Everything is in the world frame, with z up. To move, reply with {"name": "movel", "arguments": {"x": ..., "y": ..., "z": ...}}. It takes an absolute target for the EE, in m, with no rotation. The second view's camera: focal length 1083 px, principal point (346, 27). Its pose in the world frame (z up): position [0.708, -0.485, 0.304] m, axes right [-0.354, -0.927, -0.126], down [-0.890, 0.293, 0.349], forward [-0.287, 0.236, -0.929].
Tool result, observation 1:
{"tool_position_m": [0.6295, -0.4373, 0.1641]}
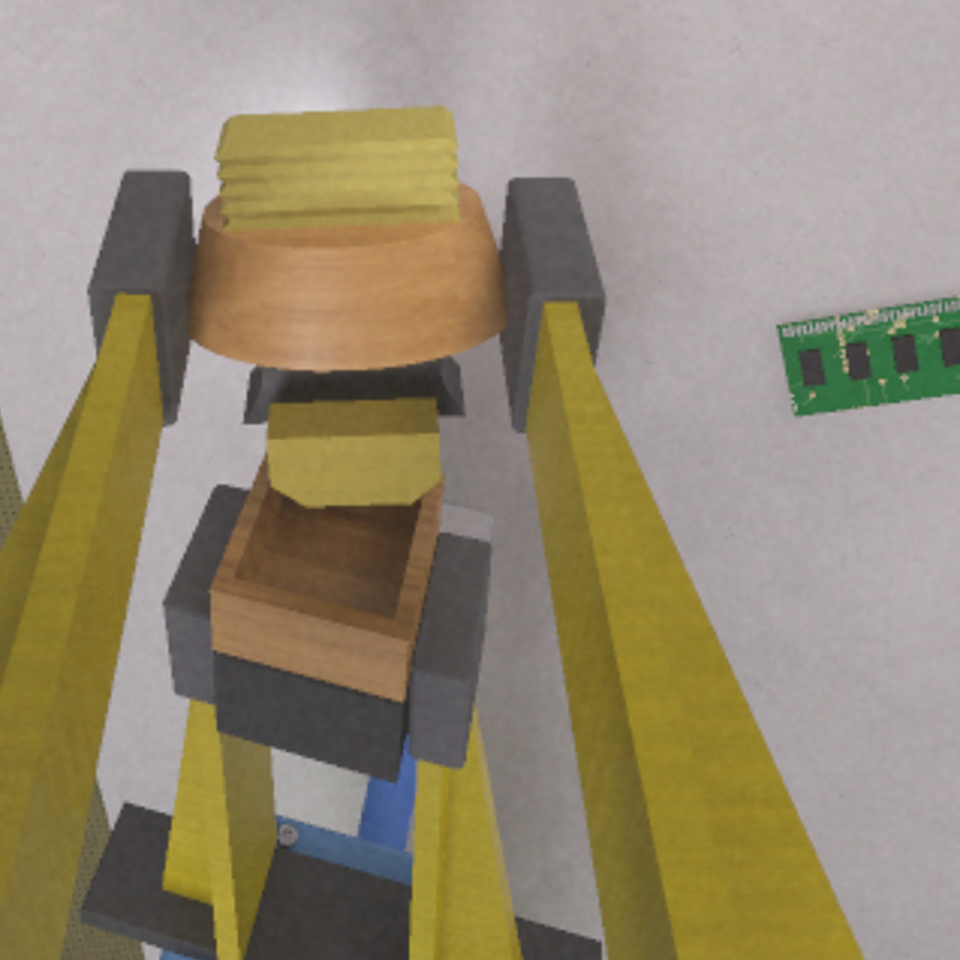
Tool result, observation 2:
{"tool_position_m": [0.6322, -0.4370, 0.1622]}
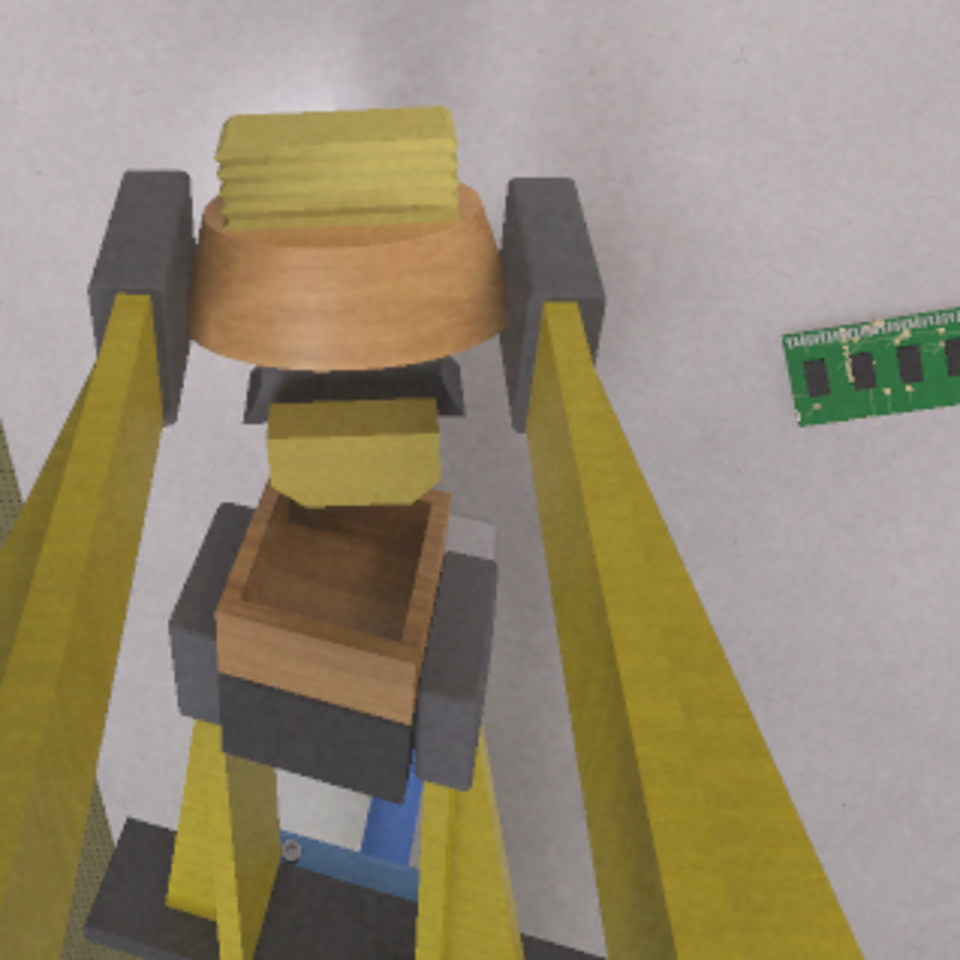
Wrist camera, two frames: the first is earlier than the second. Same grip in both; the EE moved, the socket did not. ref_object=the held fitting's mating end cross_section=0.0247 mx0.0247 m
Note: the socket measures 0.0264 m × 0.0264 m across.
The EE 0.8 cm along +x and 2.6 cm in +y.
{"name": "movel", "arguments": {"x": 0.6402, "y": -0.4110, "z": 0.1622}}
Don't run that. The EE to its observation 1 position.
{"name": "movel", "arguments": {"x": 0.6295, "y": -0.4373, "z": 0.1641}}
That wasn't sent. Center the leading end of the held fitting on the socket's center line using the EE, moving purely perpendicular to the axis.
{"name": "movel", "arguments": {"x": 0.6331, "y": -0.4347, "z": 0.1628}}
